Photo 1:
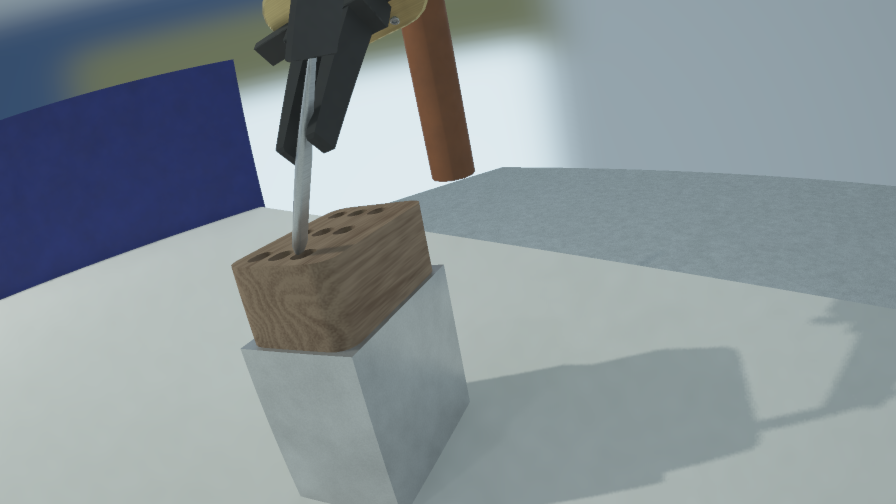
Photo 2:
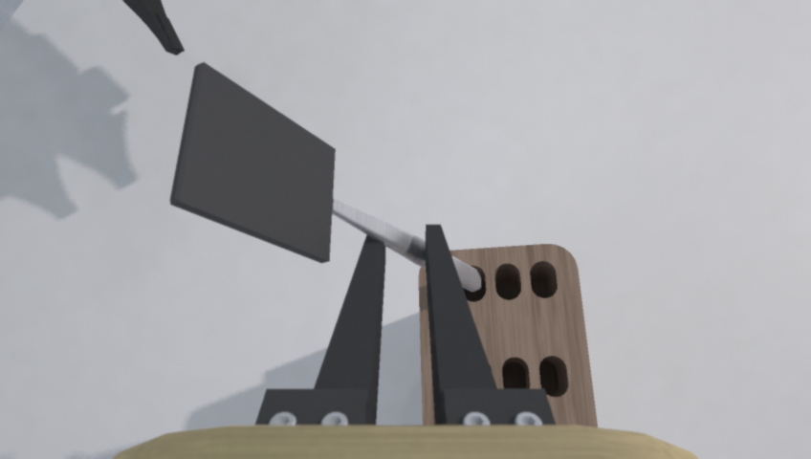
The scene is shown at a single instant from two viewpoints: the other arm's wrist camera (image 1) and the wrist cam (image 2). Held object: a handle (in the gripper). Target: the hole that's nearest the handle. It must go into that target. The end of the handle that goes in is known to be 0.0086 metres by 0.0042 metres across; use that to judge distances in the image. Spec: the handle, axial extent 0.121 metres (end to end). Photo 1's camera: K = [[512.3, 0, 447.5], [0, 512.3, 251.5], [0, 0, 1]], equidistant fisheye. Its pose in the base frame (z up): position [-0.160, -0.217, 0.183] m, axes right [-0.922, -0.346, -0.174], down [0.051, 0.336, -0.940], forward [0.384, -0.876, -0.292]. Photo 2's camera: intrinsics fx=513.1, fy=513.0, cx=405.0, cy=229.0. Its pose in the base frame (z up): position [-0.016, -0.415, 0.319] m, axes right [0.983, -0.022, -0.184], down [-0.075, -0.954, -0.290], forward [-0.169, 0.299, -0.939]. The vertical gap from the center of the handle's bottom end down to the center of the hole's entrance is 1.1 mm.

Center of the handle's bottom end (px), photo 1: (299, 251)
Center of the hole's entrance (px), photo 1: (303, 254)
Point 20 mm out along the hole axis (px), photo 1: (291, 208)
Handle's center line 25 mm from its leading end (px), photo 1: (301, 197)
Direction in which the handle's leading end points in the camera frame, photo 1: [-0.17, 0.85, 0.49]
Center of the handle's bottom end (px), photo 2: (477, 282)
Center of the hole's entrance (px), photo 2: (473, 283)
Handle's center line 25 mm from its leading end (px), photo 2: (443, 264)
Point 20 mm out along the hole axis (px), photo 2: (469, 271)
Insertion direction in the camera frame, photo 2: [0.18, 0.29, 0.94]
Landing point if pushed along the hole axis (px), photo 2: (478, 283)
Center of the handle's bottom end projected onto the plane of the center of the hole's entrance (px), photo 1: (300, 254)
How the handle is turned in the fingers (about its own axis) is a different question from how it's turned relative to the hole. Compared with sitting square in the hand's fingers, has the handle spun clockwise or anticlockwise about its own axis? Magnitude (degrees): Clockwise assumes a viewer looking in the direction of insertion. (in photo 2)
0°
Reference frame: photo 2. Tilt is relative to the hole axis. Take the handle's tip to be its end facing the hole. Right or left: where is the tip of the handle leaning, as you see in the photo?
right
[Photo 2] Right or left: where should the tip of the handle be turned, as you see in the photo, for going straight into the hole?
left
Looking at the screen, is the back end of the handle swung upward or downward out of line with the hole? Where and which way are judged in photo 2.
upward
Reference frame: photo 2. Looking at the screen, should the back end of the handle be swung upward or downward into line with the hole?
downward
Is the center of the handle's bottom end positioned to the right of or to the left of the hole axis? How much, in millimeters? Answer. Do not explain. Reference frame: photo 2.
Right, 1.8 mm
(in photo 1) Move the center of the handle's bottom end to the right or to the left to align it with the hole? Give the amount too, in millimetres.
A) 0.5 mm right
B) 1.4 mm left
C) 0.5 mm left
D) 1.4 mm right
D
